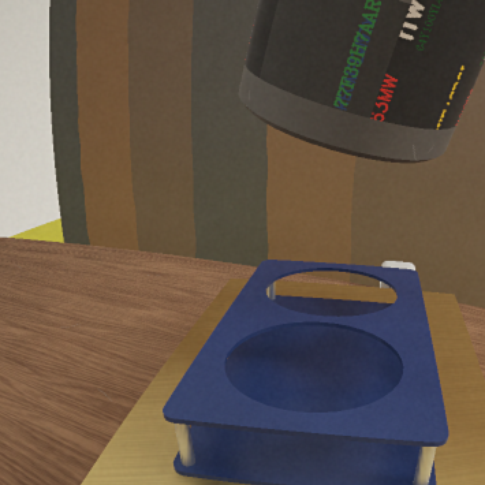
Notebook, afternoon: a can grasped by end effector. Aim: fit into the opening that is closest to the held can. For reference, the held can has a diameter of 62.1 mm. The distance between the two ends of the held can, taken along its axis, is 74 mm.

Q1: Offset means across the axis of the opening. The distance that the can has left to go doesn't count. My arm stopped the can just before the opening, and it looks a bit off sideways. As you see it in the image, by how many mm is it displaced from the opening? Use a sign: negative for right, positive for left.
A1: -6.4 mm
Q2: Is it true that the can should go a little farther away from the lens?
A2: Yes
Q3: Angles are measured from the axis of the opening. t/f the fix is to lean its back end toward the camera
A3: false
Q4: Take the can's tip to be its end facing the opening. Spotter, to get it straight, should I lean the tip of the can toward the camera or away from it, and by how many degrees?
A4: Toward the camera, 17°
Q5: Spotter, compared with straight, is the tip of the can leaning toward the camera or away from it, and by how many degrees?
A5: Away from the camera, 17°
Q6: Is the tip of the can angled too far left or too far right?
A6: Too far left
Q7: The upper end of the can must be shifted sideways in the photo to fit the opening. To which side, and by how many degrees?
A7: Left, 13°
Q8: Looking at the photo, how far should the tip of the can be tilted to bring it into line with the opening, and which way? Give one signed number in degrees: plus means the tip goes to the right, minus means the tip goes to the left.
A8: 13°
